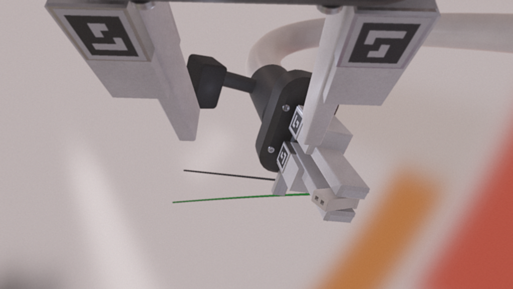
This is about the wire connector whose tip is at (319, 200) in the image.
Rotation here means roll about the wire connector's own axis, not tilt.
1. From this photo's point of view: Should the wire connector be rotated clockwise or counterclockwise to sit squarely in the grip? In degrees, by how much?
Clockwise, 12°

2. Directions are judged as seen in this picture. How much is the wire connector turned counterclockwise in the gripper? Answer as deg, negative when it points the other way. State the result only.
12
